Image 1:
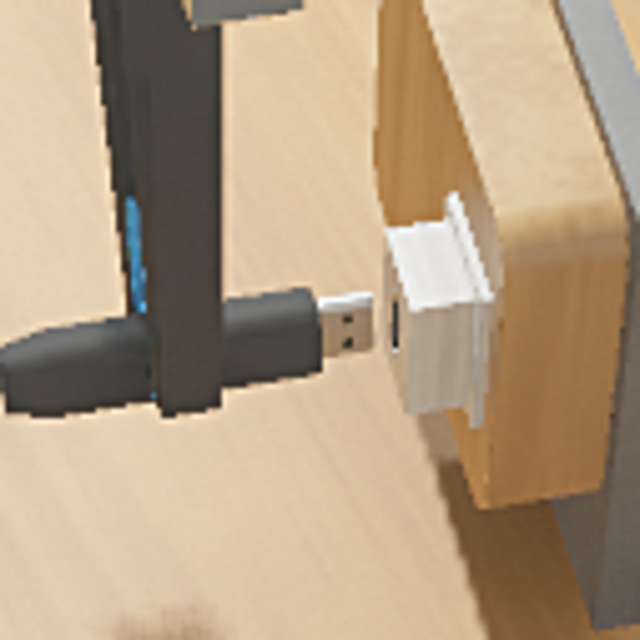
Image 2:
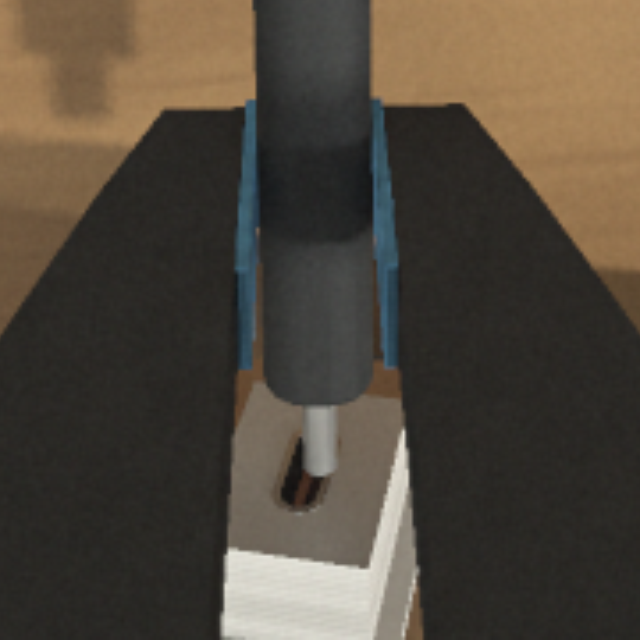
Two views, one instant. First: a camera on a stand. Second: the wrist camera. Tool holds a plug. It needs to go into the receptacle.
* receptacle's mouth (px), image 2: [307, 467]
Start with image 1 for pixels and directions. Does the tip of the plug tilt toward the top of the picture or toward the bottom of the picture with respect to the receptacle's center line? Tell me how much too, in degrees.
0°
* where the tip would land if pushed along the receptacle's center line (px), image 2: [320, 469]
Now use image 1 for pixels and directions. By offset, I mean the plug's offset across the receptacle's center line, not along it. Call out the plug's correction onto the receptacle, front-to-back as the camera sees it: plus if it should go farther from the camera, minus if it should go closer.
-1 mm
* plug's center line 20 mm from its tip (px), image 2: [315, 214]
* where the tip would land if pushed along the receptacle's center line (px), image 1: [393, 317]
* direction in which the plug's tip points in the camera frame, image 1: [0.98, -0.17, 0.08]
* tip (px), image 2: [319, 441]
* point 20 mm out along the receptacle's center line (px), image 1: [233, 350]
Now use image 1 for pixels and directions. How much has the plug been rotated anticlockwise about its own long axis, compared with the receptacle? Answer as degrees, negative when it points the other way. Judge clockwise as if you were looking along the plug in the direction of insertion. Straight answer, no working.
13
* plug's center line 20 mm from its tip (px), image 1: [210, 347]
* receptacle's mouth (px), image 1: [395, 323]
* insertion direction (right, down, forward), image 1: [0.98, -0.17, 0.08]
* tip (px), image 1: [372, 320]
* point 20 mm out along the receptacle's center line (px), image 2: [302, 243]
